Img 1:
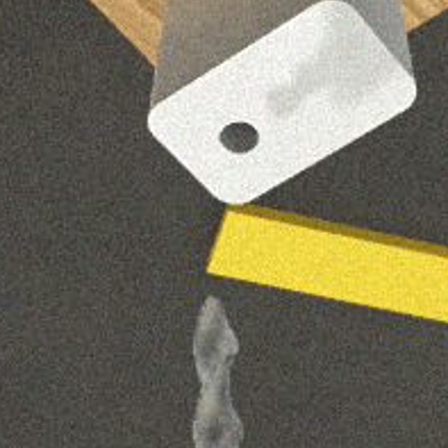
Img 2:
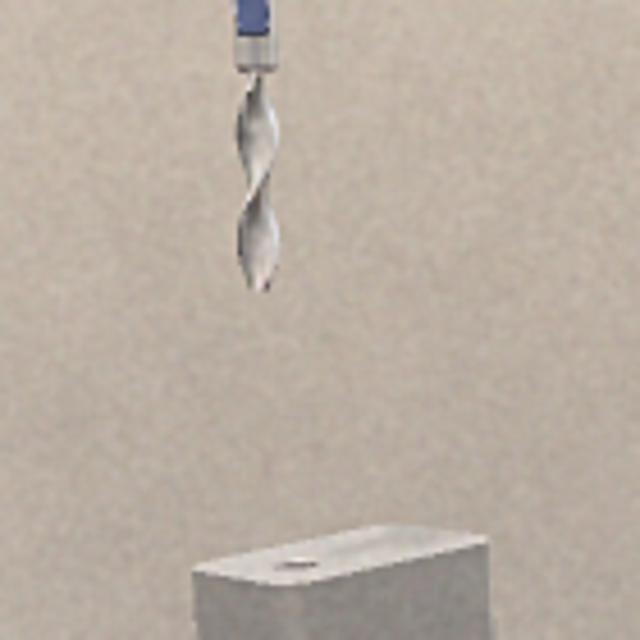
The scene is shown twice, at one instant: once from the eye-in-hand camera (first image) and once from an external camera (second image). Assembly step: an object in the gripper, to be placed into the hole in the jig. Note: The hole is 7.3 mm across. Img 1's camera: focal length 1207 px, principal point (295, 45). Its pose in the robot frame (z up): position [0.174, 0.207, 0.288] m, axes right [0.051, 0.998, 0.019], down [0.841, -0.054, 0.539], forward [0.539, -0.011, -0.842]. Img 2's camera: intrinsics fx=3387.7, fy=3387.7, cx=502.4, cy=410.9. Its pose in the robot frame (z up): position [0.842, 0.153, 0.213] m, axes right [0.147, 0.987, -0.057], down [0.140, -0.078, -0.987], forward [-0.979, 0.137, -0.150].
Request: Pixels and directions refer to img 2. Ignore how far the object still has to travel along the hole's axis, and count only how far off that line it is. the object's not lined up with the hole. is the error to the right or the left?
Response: to the left
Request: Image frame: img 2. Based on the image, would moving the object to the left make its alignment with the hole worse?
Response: Yes
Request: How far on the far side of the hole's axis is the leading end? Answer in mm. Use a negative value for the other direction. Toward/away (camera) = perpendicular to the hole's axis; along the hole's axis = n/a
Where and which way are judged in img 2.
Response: 0.0
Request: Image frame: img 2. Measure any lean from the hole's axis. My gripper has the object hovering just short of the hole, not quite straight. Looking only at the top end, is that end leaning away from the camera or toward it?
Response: Away from the camera.
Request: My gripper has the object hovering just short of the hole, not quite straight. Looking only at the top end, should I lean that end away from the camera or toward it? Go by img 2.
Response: Toward the camera.
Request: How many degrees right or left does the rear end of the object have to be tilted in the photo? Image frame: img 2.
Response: 3° left.
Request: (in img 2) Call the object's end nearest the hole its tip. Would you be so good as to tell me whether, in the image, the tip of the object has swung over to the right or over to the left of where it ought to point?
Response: It has swung 3° over to the left.
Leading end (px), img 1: (215, 313)
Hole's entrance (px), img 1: (239, 138)
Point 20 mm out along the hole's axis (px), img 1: (237, 209)
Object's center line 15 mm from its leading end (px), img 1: (217, 380)
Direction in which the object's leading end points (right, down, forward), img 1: [-0.08, -0.44, 0.89]
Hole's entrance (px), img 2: (295, 564)
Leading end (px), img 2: (259, 290)
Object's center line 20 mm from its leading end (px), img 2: (257, 163)
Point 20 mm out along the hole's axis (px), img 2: (287, 441)
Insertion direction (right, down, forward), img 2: [0.06, 0.99, 0.15]
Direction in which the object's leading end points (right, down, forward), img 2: [0.01, 1.00, 0.04]
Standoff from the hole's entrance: 44.6 mm
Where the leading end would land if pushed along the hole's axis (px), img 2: (278, 566)
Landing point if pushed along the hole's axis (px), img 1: (224, 138)
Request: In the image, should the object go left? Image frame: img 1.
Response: No
